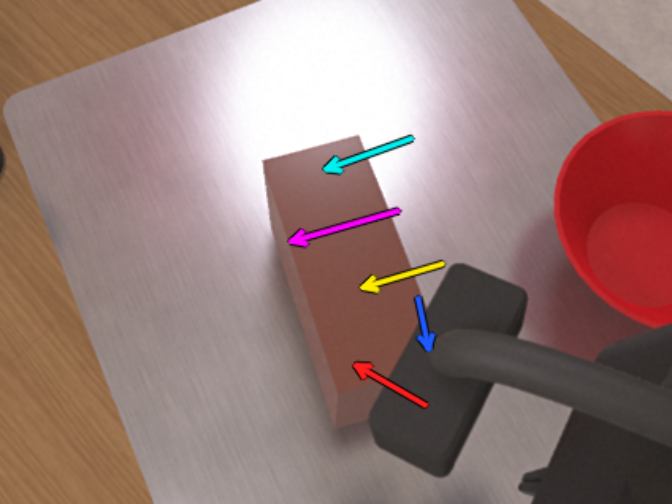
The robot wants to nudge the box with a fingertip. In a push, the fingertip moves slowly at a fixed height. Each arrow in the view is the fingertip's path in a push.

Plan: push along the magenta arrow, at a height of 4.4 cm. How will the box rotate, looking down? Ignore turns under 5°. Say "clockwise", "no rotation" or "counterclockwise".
counterclockwise
